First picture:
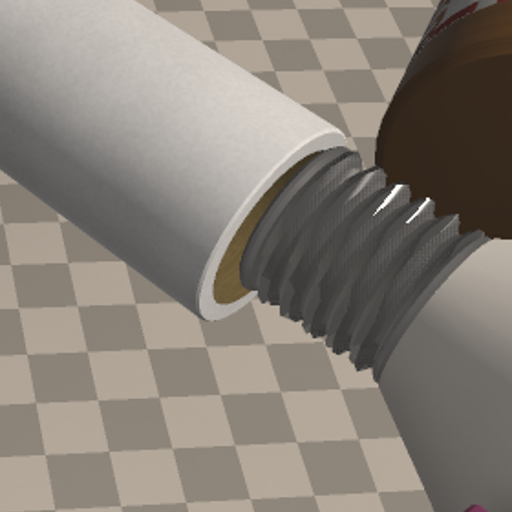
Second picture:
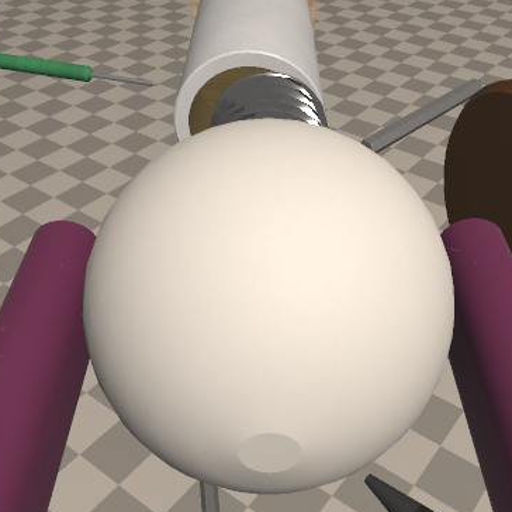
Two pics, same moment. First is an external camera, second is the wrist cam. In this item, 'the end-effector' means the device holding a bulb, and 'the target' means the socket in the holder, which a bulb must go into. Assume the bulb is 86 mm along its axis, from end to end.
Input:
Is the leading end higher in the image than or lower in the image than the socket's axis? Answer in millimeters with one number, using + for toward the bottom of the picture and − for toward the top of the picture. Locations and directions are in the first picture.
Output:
-3.0

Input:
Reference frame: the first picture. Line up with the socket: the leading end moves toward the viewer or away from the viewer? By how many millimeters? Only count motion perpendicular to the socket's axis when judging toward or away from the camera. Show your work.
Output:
The first picture: leading end at x=291, y=216, socket at x=273, y=229
The second picture: leading end at x=268, y=124, socket at x=249, y=124
Let g be the gap along the axis, d the offset away from the first picture's camera, and s the offset downward in the first picture
s ≈ -3.0 mm
In the first picture it looks 1.0 mm out along the axis: 0.95 g + 0.3 d = 1.0
In the second picture it looks 4.1 mm across the axis (right is positive): 0.75 d - 0.66 s = 4.1
Solving: g = 0.2 mm, d = 2.8 mm
So: toward, 2.8 mm

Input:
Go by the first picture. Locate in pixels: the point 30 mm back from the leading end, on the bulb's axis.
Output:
x=463, y=332

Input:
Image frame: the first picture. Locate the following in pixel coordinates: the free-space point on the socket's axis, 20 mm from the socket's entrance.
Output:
x=385, y=306

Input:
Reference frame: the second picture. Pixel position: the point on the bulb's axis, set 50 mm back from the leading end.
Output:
x=269, y=267

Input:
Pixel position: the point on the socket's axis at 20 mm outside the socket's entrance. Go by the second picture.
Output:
x=247, y=171

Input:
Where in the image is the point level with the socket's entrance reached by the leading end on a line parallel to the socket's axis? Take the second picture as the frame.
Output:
x=268, y=123

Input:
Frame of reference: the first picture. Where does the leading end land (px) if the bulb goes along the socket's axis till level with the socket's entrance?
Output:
x=290, y=216
